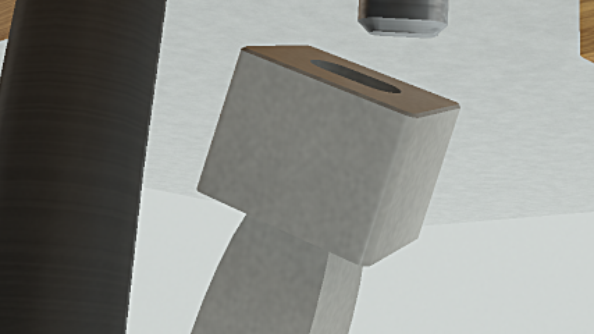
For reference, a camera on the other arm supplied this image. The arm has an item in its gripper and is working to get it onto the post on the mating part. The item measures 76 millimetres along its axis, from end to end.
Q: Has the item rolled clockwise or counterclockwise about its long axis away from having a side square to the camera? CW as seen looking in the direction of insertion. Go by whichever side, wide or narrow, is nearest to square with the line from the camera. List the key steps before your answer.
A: Across its leading end, its midline runs from (274, 44) to (441, 109)
Square to the camera, that would run from (263, 47) to (447, 104)
So it's rolled about 22° counterclockwise
=> Counterclockwise
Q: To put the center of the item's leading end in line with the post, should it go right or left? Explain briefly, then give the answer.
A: Leading end at (355, 76), post at (402, 34)
Gap along the axis ≈ 4.4 mm
Pushed straight on, it lands at (358, 31)
Its miss has a component of 43.4 px left
Scale that way ≈ 10.16 px/mm
Offset = 43.4 / 10.16 = 4.3 mm
=> Right
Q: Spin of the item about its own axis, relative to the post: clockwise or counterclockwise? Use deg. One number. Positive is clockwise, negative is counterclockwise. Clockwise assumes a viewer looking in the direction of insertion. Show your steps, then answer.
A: Across its leading end, its midline runs from (274, 44) to (441, 109)
Matched to the post, that would run from (263, 46) to (447, 105)
So it's rolled about 19° counterclockwise
=> -19
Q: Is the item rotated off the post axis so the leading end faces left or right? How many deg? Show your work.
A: Leading end at (355, 76)
20 mm back along its center line: (293, 269)
If it were straight, that would be at (340, 292)
The difference has a component of 52.3 px left
At about 10.6 px/mm, that's 52.3 / 10.6 = 4.9 mm
Its rear end leans asin(4.9 / 20) = 14° that way, so its leading end points right
=> 14° right
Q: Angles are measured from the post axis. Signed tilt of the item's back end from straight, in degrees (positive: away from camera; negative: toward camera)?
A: +18°
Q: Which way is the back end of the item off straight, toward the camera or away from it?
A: Away from the camera, by 18°.
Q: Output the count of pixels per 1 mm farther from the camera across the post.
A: 1.9
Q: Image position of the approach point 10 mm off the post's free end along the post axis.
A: (396, 137)
